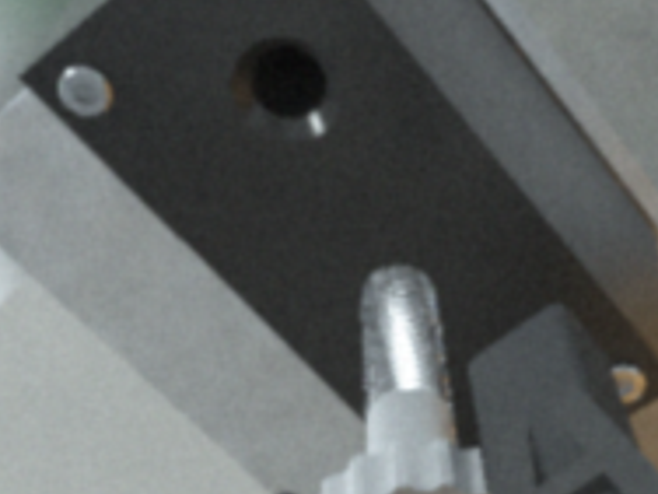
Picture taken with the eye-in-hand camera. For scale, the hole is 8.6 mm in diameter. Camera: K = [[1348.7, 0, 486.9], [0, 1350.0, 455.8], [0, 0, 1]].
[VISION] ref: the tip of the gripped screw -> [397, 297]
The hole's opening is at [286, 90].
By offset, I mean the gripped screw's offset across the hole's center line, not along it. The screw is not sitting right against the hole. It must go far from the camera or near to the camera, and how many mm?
Near to the camera, by 11.2 mm.

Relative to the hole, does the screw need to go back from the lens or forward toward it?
Forward toward the lens, 11.2 mm.

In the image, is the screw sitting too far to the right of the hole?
Yes

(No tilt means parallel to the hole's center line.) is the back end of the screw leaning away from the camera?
no

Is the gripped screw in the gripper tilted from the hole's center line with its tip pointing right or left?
left

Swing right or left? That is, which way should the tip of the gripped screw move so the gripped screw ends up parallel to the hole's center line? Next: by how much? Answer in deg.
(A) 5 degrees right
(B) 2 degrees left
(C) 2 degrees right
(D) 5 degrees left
A
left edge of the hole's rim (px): [247, 80]
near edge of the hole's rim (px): [293, 53]
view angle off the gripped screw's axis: 27 degrees
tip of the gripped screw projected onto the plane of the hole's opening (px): [408, 213]
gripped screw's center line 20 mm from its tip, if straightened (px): [383, 410]
